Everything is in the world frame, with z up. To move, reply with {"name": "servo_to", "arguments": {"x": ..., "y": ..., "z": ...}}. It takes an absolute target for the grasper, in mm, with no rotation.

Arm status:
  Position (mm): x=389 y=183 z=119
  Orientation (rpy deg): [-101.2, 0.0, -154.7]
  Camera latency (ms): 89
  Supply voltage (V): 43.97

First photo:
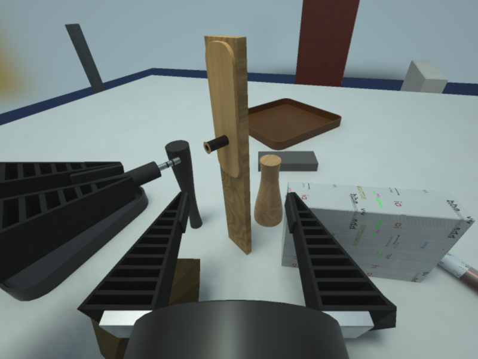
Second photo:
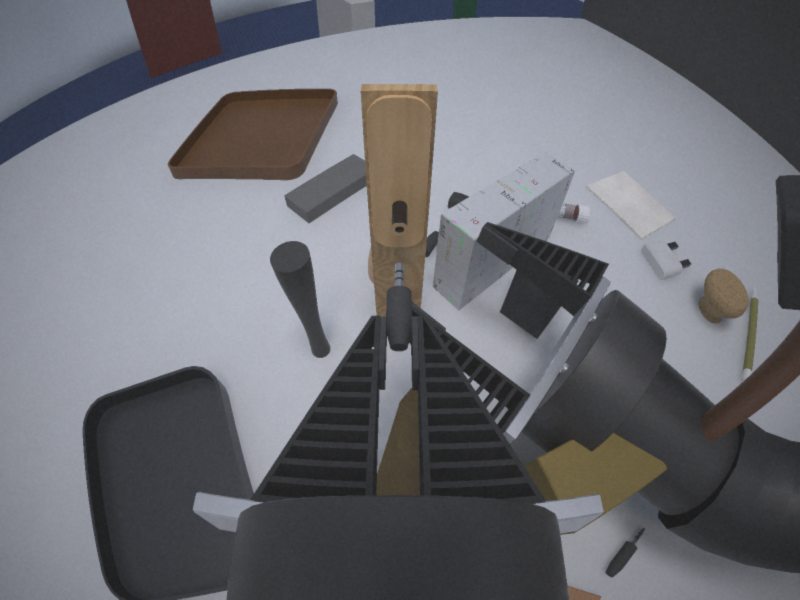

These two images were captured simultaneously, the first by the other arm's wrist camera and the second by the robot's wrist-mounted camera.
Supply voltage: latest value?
43.97 V
